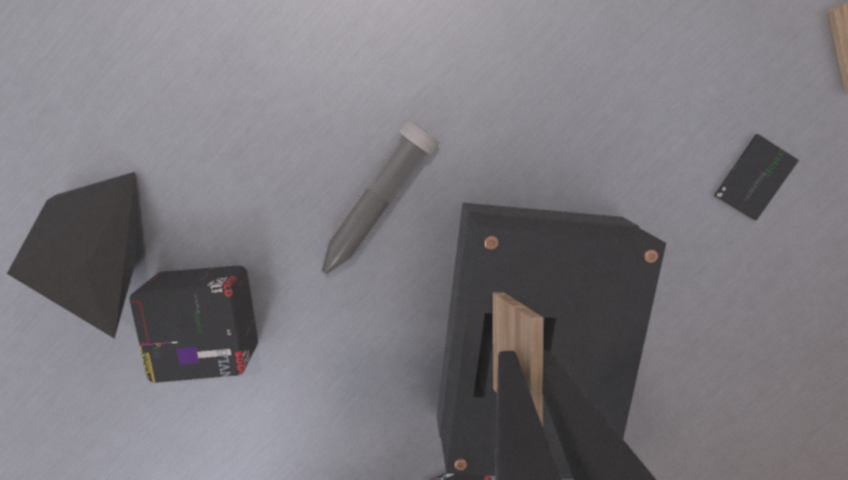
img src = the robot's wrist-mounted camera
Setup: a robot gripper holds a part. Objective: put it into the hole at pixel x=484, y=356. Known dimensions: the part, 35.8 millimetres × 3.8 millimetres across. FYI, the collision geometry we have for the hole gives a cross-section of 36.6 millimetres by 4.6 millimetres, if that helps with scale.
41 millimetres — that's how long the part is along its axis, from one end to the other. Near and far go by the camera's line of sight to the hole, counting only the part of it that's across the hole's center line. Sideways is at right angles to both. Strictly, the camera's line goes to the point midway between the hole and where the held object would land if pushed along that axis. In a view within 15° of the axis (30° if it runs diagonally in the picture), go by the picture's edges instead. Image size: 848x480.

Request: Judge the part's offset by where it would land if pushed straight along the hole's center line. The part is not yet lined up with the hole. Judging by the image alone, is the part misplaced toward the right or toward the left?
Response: Toward the right
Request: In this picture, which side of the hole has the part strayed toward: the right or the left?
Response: It has strayed toward the right.
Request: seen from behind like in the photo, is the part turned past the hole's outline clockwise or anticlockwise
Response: anticlockwise
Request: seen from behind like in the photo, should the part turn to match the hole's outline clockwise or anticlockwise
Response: clockwise
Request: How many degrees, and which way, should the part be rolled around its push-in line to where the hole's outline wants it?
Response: 6° clockwise.
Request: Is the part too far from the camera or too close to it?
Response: Too close to the camera, by 11 mm.
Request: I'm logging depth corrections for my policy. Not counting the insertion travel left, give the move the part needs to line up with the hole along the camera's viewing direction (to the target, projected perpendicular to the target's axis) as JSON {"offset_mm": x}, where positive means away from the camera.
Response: {"offset_mm": 11}
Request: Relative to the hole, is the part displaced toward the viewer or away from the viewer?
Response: Toward the viewer
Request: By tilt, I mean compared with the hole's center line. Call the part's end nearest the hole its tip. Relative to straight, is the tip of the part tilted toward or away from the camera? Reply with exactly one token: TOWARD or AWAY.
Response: AWAY
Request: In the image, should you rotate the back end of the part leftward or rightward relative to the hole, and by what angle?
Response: Leftward, 8°
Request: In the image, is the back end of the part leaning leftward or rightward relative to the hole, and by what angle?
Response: Rightward, 8°
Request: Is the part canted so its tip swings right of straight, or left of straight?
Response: Left
